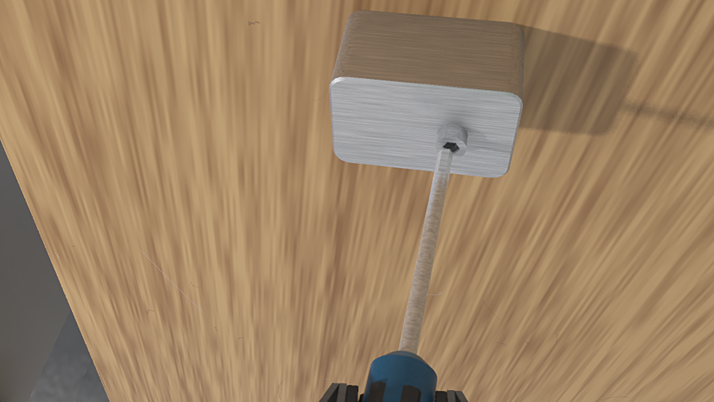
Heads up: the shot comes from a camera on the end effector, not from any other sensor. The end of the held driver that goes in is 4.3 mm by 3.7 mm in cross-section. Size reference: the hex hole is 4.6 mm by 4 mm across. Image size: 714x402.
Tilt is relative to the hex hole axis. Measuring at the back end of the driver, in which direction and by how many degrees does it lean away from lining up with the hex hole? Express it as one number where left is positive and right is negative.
+3°
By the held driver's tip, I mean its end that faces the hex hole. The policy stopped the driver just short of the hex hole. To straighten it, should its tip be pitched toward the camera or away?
Its tip should be pitched toward the camera.
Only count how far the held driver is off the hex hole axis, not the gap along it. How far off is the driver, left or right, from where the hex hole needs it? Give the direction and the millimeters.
1 mm left
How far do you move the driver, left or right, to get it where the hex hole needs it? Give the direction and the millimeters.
1 mm right
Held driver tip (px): (445, 152)
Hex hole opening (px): (450, 148)
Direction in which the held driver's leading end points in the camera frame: [0.21, -0.71, 0.67]
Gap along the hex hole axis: 2 mm
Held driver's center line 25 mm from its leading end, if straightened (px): (437, 220)
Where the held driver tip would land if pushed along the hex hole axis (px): (446, 148)
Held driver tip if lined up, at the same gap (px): (450, 152)
